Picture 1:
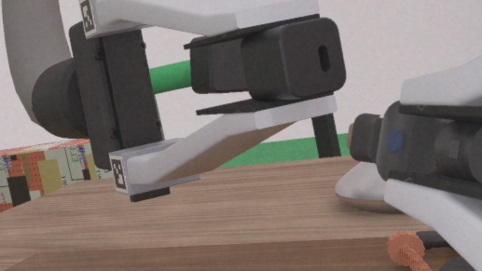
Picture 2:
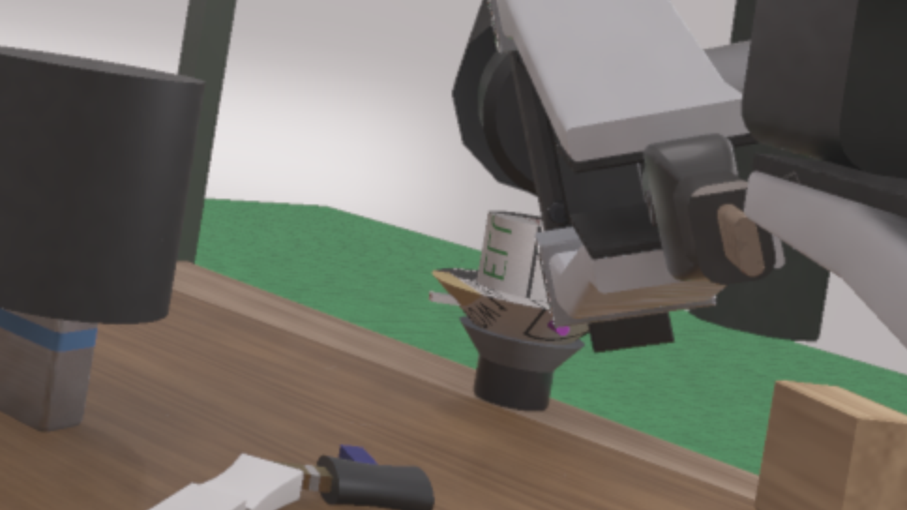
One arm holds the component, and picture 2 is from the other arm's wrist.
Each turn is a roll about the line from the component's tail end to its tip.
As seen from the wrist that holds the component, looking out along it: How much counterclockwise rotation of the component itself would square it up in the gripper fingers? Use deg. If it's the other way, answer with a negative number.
0

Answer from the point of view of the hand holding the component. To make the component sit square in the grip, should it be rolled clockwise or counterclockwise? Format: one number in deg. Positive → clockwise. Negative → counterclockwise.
0
